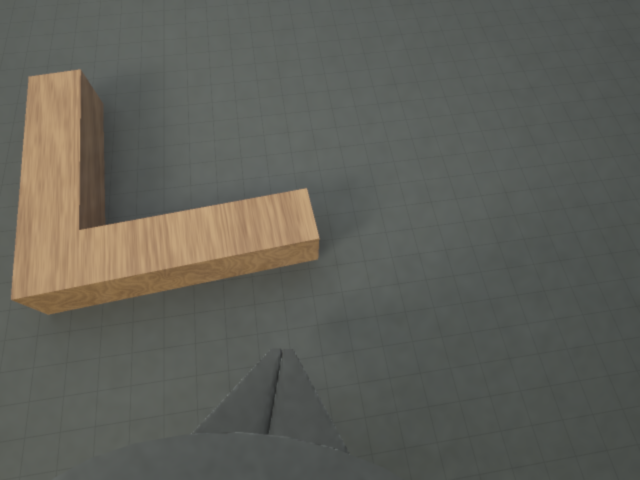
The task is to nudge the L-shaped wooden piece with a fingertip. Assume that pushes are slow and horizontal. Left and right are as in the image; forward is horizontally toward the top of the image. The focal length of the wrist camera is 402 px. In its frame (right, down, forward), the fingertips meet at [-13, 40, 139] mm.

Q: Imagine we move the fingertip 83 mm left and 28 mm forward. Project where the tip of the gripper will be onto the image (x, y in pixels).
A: [58, 276]

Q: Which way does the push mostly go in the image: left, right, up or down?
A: left

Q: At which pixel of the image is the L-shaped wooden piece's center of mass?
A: [127, 210]

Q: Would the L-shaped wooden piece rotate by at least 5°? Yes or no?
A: Yes

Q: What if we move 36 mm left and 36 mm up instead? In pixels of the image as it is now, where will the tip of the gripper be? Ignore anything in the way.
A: [138, 335]

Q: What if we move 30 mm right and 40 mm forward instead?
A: [363, 250]
